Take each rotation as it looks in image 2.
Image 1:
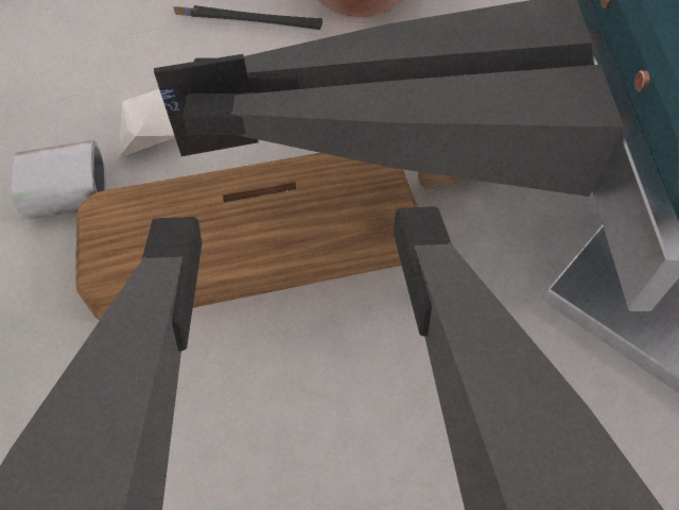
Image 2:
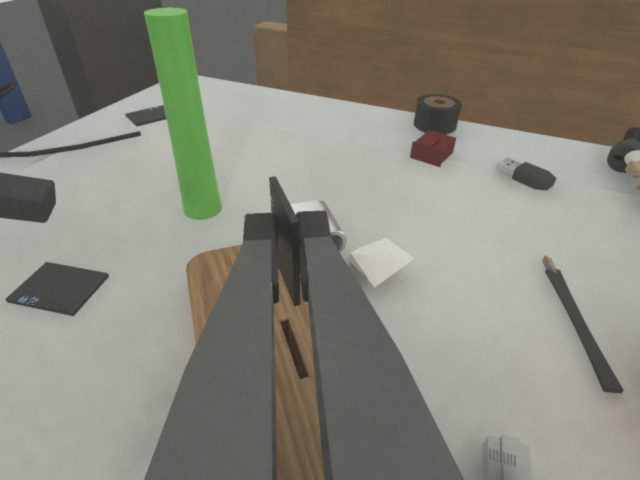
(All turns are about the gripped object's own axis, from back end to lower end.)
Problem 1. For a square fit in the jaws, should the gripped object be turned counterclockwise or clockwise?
Clockwise
